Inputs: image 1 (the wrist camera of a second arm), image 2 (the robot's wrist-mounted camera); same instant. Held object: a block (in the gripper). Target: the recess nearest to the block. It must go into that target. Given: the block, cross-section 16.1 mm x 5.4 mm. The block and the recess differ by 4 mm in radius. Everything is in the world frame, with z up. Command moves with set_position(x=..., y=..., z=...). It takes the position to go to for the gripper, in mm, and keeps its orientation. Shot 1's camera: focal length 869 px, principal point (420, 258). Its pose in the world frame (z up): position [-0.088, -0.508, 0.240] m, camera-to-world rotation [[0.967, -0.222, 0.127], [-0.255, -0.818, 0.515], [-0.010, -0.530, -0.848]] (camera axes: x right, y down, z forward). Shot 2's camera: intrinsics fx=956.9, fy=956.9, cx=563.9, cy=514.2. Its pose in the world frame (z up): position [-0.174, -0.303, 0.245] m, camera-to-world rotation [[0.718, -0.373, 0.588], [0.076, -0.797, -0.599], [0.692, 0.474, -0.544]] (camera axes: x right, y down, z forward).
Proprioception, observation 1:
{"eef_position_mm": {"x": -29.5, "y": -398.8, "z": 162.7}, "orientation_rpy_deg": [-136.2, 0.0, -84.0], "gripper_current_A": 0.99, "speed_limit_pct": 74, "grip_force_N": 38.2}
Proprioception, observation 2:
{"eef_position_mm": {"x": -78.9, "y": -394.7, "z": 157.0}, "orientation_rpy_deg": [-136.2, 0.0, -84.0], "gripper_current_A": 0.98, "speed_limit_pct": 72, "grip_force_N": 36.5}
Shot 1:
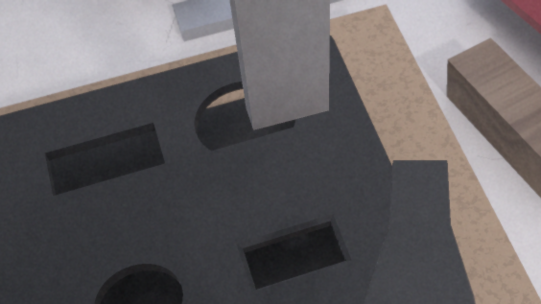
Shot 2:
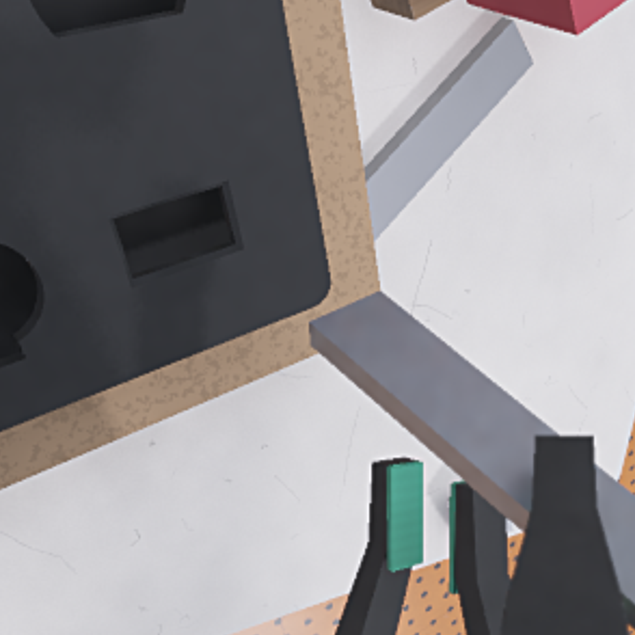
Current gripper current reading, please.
0.98 A
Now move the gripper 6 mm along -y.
set_position(x=-78.9, y=-400.7, z=157.0)
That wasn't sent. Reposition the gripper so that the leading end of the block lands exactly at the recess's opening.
set_position(x=-84.8, y=-394.7, z=104.6)
